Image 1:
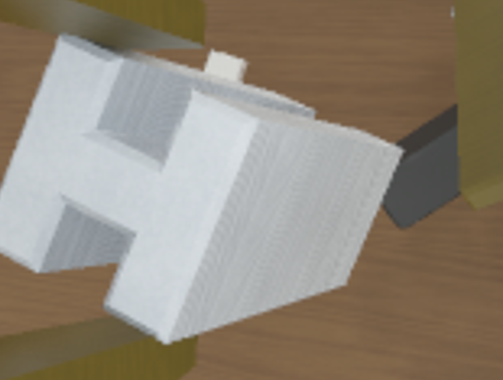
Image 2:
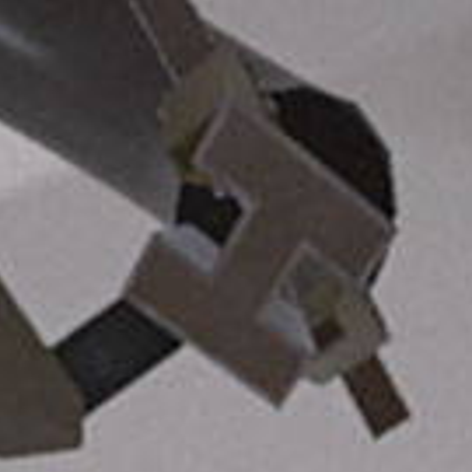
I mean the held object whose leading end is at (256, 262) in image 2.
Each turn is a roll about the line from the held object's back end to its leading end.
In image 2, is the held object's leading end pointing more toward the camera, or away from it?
Toward
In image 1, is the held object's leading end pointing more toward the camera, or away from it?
Away
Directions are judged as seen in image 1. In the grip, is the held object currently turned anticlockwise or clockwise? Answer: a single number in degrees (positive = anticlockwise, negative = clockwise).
-23
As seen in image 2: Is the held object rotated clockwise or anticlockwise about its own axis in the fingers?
Anticlockwise
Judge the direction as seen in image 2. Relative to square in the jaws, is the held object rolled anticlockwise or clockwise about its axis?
Anticlockwise
